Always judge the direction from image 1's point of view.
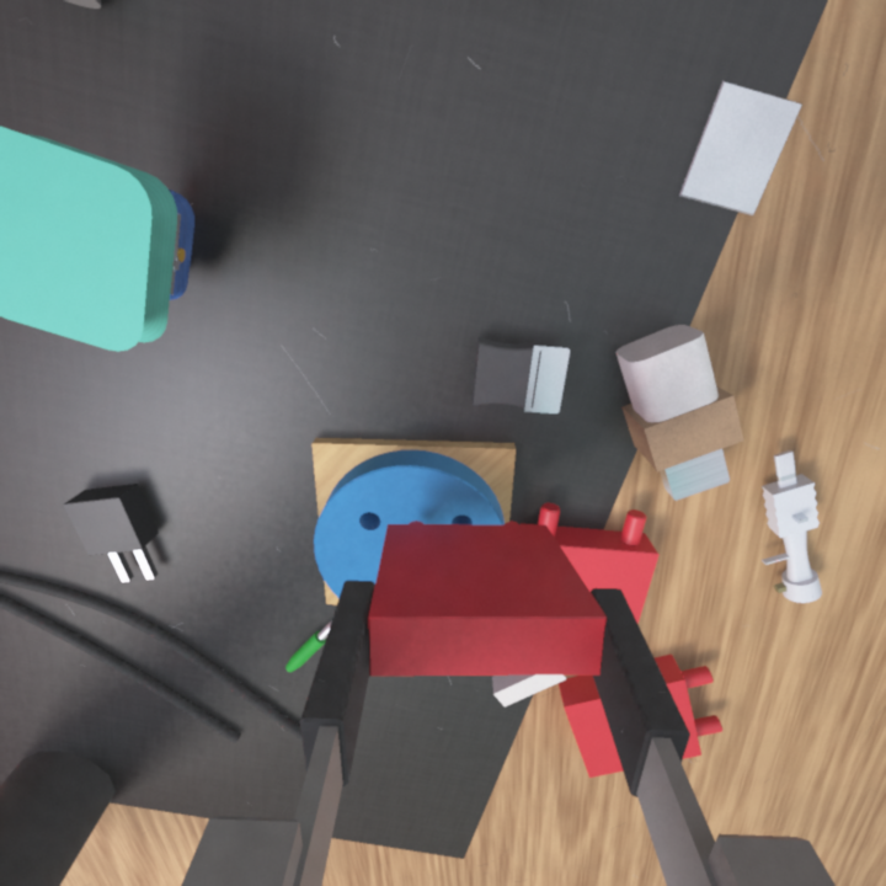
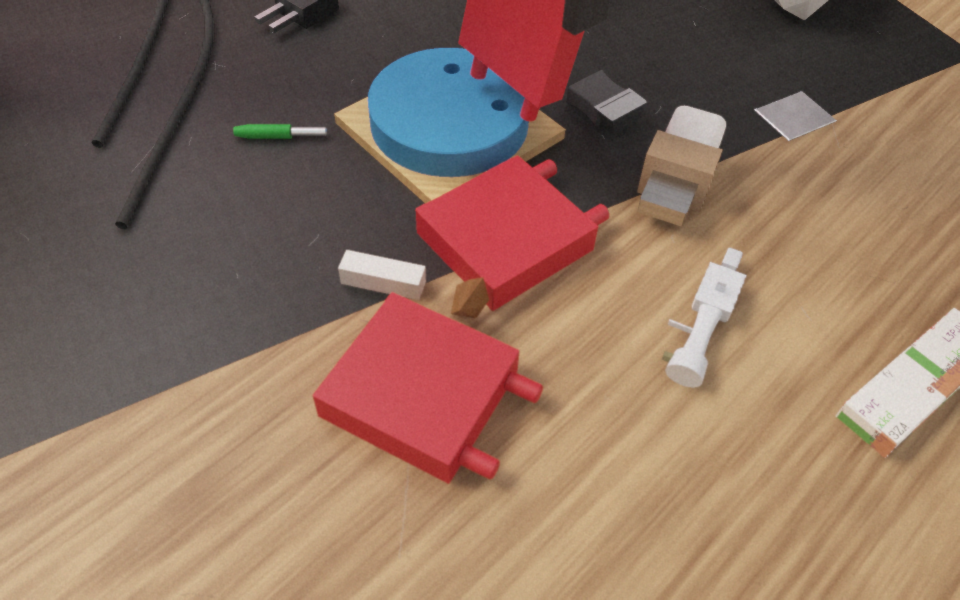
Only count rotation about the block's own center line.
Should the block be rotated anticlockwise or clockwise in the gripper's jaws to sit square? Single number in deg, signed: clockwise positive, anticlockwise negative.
0
